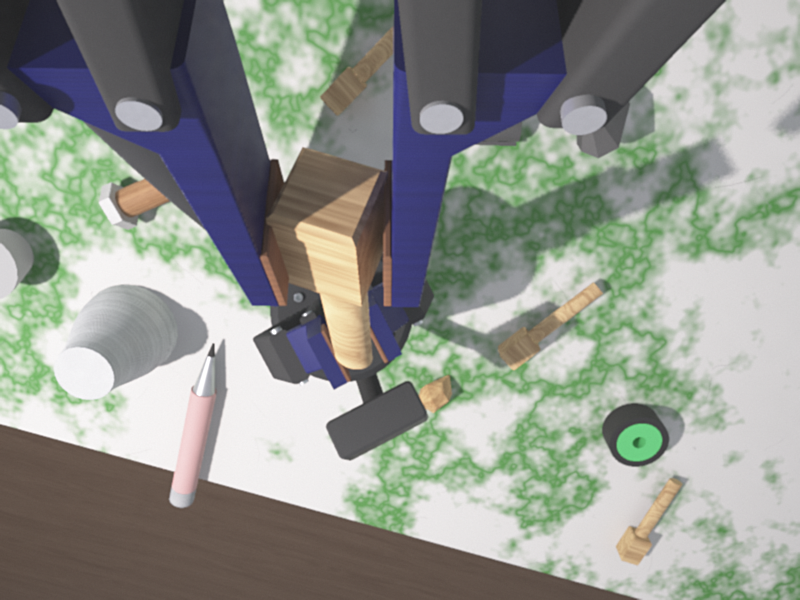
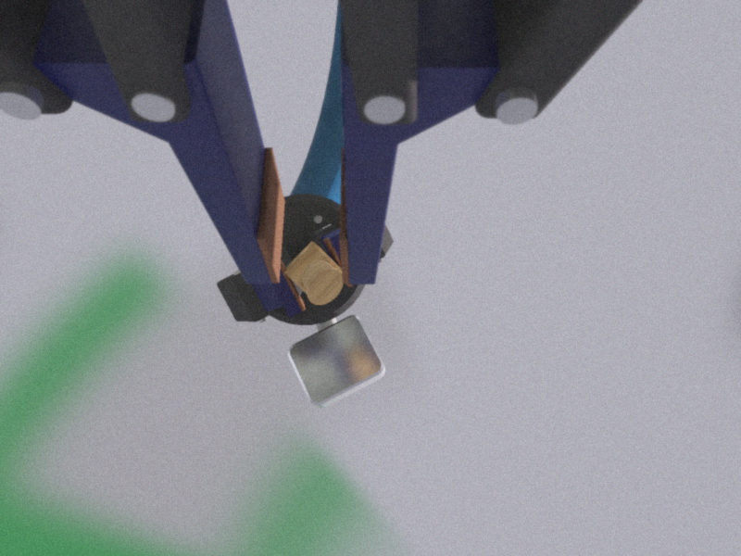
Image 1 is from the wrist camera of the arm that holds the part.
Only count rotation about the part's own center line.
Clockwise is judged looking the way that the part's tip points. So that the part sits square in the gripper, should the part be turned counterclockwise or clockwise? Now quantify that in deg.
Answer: counterclockwise, 19°
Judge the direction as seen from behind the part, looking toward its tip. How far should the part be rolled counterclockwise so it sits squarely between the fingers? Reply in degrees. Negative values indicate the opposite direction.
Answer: +19
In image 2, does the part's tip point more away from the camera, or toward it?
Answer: toward
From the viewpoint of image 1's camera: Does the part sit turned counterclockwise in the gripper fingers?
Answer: no
